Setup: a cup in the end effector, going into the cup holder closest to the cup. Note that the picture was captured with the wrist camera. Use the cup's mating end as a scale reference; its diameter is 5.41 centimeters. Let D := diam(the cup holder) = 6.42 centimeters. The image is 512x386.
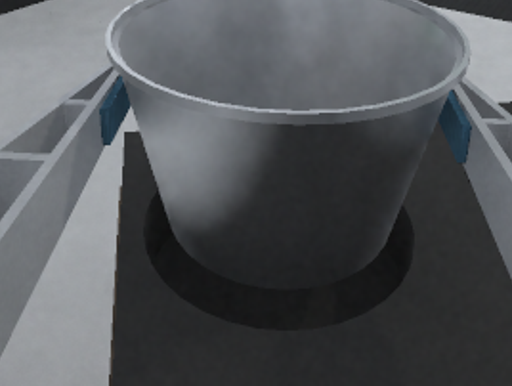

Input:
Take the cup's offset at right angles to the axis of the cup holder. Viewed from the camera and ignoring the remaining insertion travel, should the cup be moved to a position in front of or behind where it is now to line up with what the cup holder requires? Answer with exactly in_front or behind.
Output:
in_front

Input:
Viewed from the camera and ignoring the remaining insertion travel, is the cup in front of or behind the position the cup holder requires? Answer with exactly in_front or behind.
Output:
behind

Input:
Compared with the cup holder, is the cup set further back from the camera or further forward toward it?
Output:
Further back
